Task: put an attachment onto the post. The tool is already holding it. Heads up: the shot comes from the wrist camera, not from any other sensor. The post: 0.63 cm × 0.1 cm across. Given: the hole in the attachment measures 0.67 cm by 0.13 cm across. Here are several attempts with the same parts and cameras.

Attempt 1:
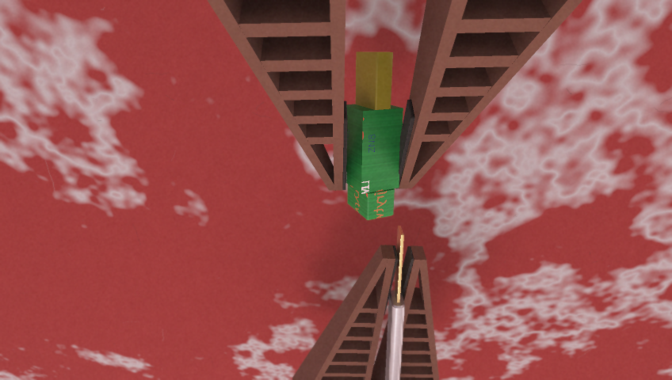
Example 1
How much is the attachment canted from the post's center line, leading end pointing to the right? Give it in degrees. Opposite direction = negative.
0
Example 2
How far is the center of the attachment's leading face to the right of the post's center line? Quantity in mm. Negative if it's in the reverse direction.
-10
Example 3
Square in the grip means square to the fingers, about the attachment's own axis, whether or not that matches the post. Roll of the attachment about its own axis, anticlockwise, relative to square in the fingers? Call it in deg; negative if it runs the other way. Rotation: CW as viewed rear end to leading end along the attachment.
22
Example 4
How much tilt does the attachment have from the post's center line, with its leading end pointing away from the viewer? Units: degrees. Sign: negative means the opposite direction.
-3
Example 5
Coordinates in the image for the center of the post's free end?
(400, 229)
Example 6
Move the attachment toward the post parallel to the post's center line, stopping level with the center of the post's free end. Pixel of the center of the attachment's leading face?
(369, 230)

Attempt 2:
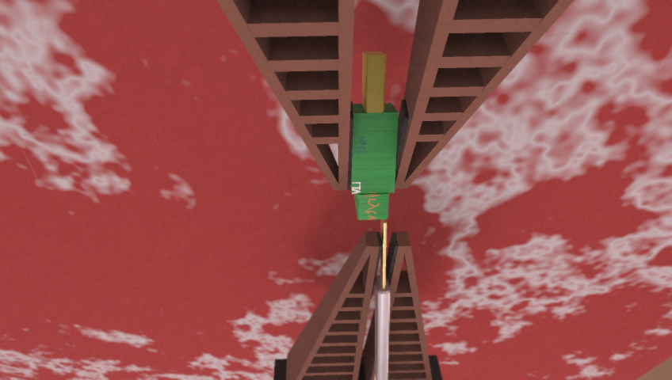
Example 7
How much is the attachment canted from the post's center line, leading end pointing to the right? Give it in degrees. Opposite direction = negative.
-1
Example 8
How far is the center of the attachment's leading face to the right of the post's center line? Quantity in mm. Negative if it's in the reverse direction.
-4
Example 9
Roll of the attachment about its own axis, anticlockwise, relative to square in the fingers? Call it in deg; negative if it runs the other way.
0
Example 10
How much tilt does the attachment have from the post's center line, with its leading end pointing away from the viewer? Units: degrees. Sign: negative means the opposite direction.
-5
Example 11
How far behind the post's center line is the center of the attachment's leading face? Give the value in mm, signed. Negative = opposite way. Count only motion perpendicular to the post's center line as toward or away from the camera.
1
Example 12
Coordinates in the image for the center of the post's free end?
(383, 217)
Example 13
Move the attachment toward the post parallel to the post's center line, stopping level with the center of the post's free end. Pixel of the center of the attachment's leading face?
(370, 215)
